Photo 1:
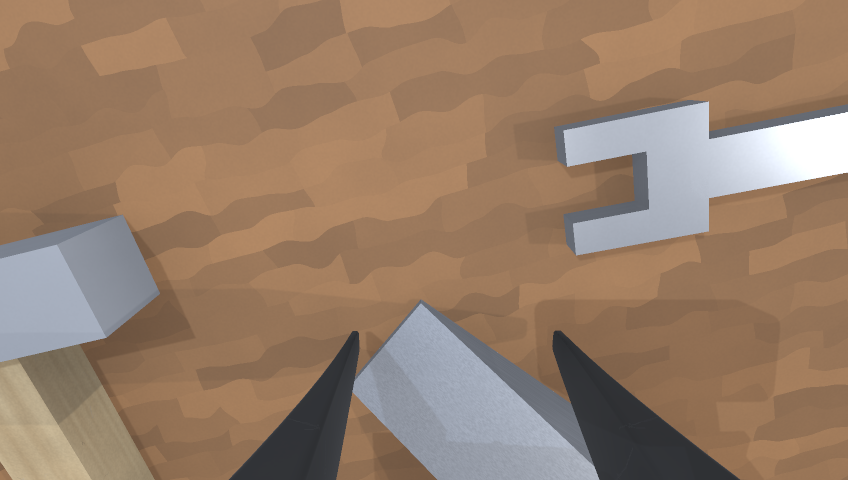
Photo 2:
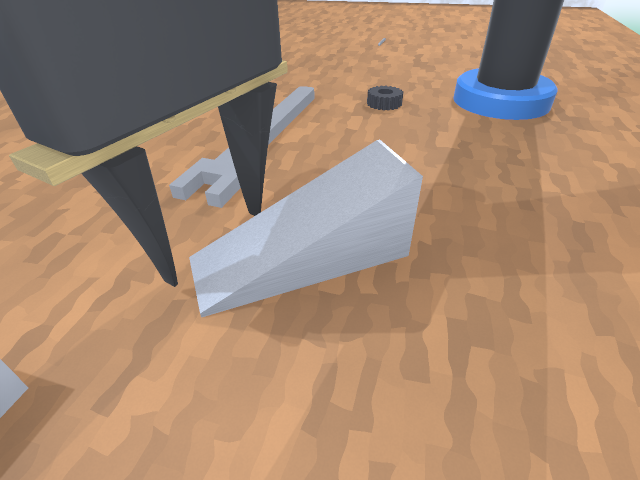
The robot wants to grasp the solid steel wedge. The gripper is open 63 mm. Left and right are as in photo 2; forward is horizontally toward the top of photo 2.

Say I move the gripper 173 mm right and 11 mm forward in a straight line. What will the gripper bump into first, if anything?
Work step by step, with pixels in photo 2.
Path of the gripper's tip: (217, 245) to (531, 228)
Height above the table: 7 mm to 7 mm
After 19 mm, a finger hits the solid steel wedge at (217, 282).
Answer: The solid steel wedge
